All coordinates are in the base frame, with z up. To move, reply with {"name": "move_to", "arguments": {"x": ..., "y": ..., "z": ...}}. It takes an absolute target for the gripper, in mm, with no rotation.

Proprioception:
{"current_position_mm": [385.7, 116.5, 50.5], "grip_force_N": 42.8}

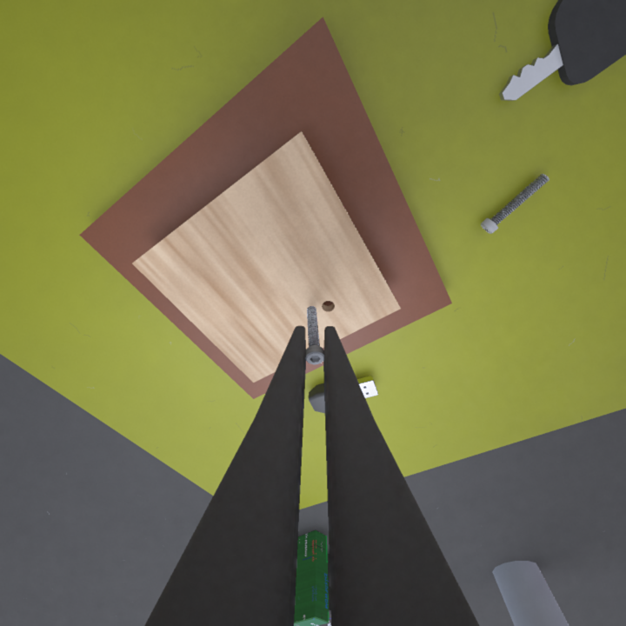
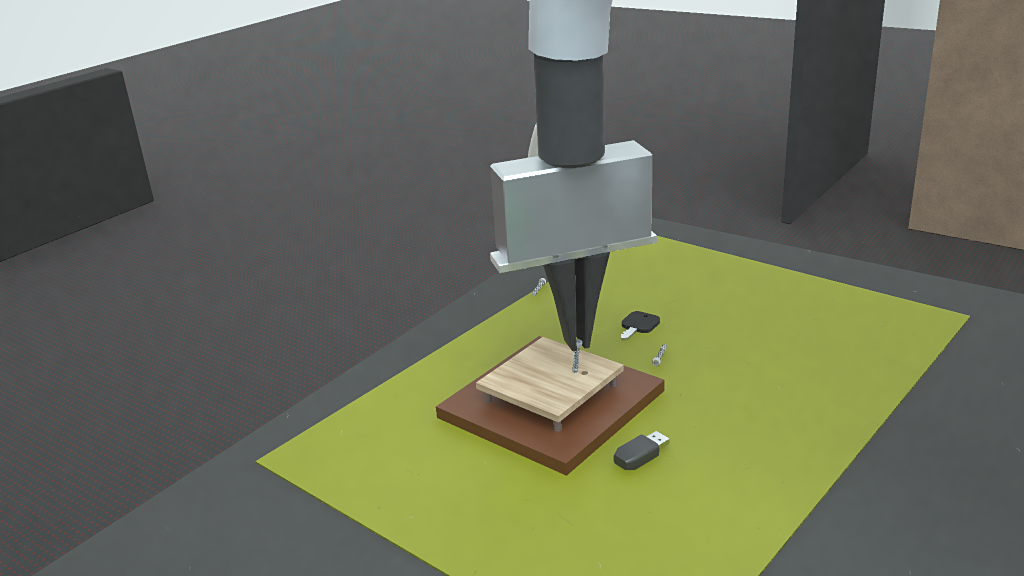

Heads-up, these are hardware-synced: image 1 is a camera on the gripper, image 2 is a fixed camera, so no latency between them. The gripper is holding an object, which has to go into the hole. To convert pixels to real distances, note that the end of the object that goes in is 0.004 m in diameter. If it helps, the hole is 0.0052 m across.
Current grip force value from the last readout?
42.8 N
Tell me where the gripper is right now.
[385.7, 116.5, 50.5]
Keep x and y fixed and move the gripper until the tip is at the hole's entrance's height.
{"name": "move_to", "arguments": {"x": 385.7, "y": 116.5, "z": 47.9}}
